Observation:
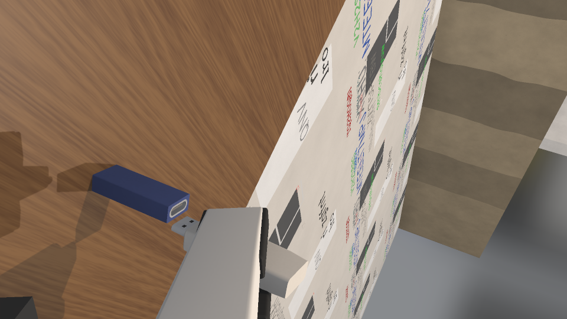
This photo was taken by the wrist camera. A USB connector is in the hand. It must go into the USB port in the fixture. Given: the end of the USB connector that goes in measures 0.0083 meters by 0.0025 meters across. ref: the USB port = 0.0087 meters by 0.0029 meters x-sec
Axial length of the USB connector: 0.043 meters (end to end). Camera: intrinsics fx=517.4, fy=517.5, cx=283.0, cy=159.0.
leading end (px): [179, 223]
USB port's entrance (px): [178, 208]
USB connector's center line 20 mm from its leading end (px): [231, 248]
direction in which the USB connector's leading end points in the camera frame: [-0.86, -0.33, 0.39]
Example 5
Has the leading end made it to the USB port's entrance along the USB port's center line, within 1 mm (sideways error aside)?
no
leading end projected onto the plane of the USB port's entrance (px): [163, 216]
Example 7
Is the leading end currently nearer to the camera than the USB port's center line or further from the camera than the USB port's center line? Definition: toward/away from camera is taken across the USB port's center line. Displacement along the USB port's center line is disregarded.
nearer
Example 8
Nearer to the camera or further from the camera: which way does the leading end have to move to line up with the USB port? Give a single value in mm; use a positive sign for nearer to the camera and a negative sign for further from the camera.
-7.5
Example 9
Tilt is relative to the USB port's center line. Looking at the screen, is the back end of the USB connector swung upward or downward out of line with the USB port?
downward
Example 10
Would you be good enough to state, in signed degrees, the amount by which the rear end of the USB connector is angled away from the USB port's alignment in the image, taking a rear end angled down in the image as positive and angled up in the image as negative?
+2°
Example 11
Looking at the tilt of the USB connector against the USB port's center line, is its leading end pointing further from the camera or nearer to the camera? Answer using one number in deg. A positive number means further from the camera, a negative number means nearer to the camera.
4
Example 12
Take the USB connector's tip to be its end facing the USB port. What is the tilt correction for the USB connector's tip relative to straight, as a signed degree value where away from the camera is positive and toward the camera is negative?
-4°
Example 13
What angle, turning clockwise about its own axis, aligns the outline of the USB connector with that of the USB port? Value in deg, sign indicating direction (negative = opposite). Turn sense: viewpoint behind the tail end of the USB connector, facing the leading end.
2
